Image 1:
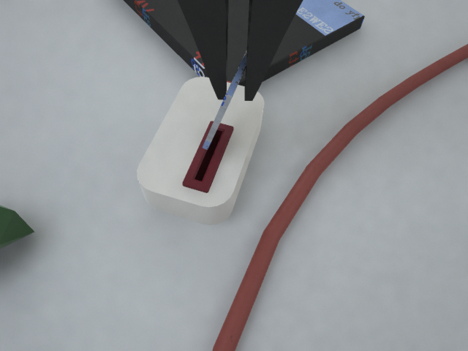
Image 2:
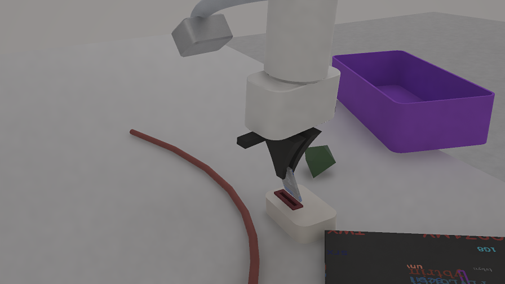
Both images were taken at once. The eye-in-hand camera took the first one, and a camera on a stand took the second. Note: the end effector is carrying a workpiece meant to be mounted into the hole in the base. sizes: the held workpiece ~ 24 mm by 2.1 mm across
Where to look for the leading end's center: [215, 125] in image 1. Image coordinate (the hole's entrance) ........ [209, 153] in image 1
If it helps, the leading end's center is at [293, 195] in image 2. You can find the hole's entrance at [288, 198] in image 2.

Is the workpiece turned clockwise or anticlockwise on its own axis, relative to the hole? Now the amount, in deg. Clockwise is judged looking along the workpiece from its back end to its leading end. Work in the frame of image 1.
clockwise, 1 degree
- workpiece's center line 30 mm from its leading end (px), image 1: [239, 72]
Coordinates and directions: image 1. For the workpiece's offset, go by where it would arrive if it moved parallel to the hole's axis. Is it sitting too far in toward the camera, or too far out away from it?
Too far out away from it
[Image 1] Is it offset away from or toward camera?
Away
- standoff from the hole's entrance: 7.2 mm
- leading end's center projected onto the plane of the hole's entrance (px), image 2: [293, 202]
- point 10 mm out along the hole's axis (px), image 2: [287, 187]
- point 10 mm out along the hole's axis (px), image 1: [208, 137]
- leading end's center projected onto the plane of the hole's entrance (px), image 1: [215, 136]
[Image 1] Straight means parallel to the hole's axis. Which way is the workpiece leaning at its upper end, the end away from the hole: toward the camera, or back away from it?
Toward the camera
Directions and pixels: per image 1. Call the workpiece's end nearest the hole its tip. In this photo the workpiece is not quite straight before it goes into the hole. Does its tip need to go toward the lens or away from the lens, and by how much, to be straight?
Toward the lens, 6°
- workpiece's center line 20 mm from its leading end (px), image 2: [287, 175]
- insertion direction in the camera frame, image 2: [0.05, 0.91, 0.40]
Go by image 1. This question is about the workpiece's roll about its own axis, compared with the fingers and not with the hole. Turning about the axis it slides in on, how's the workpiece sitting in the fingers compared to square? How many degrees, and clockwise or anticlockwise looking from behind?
17 degrees clockwise
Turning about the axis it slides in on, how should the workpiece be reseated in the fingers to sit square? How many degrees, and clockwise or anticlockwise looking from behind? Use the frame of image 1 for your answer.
17 degrees anticlockwise
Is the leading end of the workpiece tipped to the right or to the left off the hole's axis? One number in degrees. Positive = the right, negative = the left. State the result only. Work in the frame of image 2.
14
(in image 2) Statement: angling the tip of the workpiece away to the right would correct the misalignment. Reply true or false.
false
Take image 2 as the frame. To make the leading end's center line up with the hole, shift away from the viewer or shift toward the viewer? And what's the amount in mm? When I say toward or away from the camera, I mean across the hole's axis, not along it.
away, 7.2 mm
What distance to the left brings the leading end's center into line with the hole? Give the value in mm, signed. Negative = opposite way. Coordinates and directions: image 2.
4.4
